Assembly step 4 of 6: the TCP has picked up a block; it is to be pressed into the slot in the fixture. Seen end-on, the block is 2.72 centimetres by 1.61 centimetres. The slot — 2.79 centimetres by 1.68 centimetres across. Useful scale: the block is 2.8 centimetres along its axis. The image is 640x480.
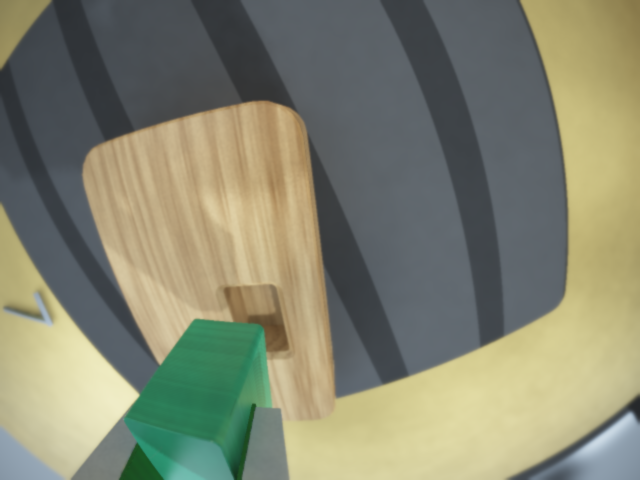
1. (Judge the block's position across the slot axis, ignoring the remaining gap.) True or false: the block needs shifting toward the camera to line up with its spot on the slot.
False

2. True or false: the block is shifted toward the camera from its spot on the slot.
True

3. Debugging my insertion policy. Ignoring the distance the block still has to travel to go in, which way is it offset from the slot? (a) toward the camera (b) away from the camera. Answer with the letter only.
a

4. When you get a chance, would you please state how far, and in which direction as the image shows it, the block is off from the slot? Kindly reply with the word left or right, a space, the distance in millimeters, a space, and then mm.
left 2.6 mm

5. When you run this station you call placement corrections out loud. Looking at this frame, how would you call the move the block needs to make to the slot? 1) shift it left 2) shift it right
2

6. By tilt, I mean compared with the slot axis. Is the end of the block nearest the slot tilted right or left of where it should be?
right

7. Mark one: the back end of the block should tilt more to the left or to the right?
right

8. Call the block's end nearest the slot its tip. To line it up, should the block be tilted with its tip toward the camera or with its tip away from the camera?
Tilt it 5° with its tip toward the camera.

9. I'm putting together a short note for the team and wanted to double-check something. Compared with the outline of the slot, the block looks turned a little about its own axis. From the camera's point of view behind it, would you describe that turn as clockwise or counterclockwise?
Clockwise

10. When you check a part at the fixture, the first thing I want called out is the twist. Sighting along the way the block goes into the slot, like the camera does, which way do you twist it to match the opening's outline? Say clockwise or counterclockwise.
counterclockwise
